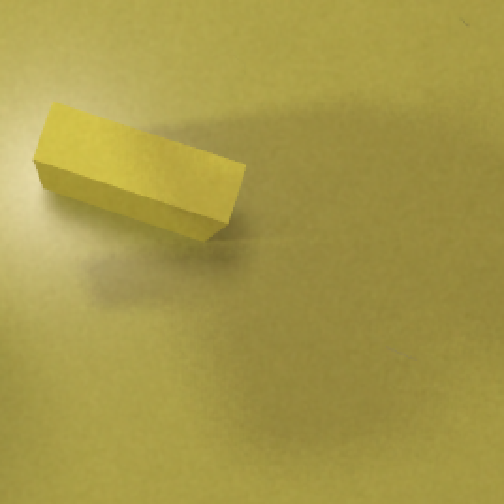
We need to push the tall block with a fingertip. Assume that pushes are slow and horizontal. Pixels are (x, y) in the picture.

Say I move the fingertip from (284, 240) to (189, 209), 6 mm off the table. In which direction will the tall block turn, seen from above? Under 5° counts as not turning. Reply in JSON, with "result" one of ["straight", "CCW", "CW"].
{"result": "straight"}
